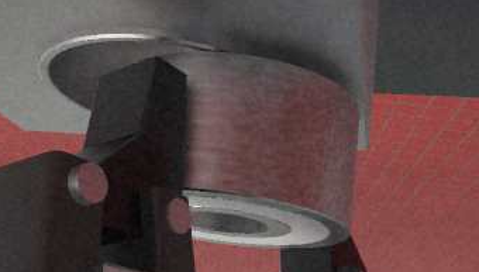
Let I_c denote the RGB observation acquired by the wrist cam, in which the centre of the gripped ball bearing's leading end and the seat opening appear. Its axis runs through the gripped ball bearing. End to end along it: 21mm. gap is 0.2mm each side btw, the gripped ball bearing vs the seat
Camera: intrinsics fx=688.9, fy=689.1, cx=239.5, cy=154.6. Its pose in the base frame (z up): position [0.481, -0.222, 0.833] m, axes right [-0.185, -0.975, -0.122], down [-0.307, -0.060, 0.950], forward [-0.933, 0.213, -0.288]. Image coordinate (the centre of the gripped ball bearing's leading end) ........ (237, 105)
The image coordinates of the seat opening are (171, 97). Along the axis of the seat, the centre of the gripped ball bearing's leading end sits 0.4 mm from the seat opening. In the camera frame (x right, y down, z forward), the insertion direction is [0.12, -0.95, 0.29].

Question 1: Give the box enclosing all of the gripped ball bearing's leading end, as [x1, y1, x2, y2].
[116, 51, 359, 145]

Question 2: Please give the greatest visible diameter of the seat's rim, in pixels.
246 px

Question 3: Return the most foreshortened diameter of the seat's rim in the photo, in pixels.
88 px

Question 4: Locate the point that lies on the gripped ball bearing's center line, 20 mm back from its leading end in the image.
(223, 215)

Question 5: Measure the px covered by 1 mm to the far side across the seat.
2.0

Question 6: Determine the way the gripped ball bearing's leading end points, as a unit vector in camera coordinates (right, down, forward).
[0.12, -0.95, 0.29]

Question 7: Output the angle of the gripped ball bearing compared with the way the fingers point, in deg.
8.6°

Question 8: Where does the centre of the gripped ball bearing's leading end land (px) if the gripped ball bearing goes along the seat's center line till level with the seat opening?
(237, 103)

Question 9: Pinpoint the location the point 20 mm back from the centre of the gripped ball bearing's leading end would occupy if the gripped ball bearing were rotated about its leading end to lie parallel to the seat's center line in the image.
(223, 215)

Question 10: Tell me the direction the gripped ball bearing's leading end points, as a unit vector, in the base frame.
[0.00, 0.00, -1.00]

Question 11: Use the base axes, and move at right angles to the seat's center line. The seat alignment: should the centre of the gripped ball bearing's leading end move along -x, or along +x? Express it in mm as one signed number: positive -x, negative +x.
-1

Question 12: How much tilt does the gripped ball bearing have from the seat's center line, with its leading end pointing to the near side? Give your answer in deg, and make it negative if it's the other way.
0.0

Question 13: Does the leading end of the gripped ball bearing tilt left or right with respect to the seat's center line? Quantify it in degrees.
0.0°

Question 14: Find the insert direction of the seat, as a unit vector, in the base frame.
[0.00, 0.00, -1.00]
